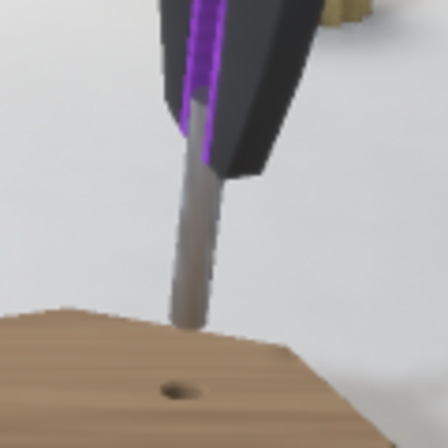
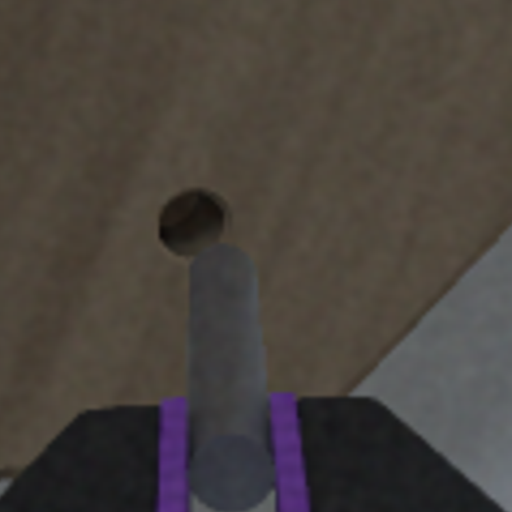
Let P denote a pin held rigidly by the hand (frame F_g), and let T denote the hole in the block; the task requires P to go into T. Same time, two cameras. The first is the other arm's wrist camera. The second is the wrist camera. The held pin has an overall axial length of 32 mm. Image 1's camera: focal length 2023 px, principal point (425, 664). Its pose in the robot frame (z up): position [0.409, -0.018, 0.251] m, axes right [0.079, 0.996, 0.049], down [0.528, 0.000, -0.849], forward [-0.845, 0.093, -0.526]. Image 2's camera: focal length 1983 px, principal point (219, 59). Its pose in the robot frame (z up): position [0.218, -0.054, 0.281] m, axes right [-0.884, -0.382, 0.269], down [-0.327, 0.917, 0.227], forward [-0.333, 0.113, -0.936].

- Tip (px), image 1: (187, 319)
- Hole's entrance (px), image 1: (183, 390)
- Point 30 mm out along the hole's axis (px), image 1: (180, 165)
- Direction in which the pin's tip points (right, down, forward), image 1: [-0.17, 0.70, 0.69]
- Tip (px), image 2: (222, 276)
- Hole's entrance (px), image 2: (193, 227)
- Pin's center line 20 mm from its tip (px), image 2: (227, 388)
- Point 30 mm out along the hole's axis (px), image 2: (317, 373)
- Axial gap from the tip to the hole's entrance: 9.9 mm
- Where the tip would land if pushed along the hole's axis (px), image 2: (187, 233)
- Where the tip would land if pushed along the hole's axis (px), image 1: (188, 390)

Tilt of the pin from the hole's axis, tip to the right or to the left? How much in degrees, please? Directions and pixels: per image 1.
6° left

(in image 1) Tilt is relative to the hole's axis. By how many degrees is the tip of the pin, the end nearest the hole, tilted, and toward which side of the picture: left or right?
6° to the left

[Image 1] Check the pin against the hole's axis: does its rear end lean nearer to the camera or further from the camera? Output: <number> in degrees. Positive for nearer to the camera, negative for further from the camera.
14

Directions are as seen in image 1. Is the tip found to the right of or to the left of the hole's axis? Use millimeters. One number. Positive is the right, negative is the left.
0.6

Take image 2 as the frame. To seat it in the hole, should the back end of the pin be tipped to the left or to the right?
right

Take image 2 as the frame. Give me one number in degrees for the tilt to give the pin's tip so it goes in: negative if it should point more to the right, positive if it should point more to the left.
+15°
